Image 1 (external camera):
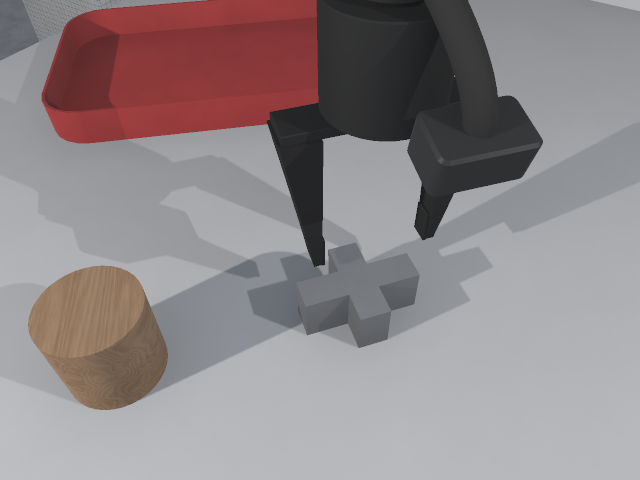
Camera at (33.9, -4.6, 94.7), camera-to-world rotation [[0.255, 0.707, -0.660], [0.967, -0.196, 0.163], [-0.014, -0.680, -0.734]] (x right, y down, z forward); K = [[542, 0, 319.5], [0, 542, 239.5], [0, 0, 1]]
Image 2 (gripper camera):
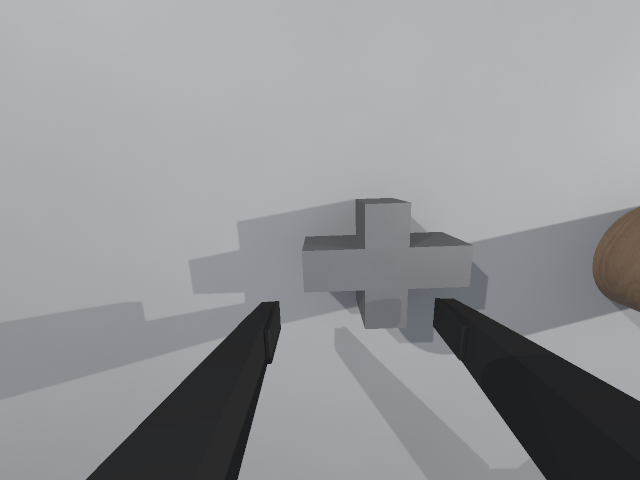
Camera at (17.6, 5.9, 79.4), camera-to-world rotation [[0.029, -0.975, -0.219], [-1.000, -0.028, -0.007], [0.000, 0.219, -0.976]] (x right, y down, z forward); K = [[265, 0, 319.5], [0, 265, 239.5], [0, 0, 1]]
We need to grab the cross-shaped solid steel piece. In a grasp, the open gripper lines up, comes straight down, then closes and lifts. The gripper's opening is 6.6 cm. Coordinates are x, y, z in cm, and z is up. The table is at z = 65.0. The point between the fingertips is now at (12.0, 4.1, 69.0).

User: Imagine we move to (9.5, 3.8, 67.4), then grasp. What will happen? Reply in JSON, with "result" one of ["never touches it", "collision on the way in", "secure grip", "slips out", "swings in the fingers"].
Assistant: {"result": "never touches it"}
